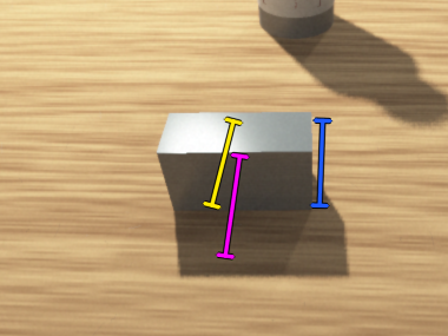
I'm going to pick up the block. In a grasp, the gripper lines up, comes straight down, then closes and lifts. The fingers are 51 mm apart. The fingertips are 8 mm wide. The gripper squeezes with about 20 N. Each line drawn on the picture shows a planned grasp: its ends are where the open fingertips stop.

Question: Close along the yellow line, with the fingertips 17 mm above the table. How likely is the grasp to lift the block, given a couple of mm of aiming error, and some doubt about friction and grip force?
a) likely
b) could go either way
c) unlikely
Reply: a
